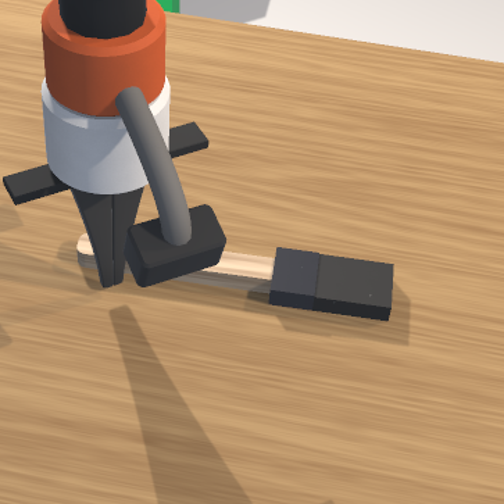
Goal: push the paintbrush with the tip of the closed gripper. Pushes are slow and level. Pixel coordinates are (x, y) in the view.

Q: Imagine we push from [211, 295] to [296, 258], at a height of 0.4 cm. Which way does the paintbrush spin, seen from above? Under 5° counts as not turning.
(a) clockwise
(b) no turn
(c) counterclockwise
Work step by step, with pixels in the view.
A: In the view, it goes mostly right.
The center of mass is at [258, 273].
The push's line passes through the center of mass.
Pushing right, through the center of mass, slides it with almost no turn.
Answer: b
